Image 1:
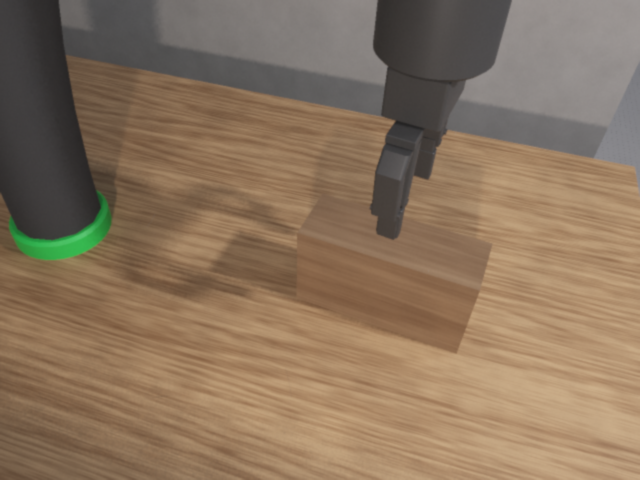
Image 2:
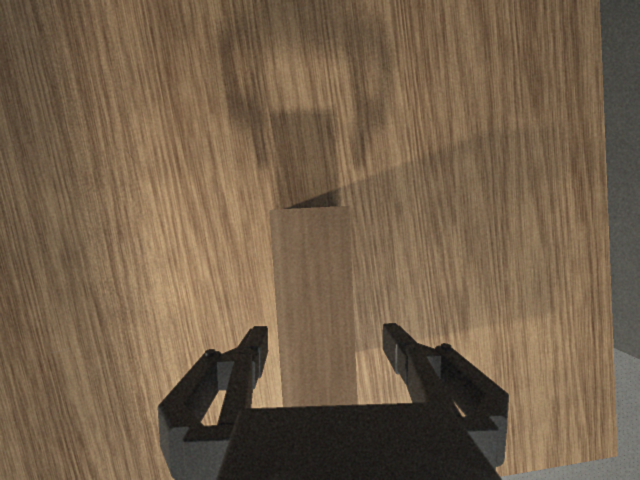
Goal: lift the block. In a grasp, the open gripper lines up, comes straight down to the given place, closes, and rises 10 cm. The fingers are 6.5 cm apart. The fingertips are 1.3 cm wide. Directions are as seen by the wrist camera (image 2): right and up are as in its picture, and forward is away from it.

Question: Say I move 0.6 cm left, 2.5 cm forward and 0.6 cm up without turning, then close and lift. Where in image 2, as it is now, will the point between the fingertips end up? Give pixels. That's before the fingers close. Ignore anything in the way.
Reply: (315, 316)

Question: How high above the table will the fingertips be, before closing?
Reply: 9.0 cm

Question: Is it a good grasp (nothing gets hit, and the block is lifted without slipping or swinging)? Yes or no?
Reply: No

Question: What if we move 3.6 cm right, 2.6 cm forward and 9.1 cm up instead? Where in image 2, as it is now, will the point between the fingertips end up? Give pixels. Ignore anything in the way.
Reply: (379, 185)

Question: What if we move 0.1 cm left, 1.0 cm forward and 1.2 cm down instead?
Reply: (324, 352)
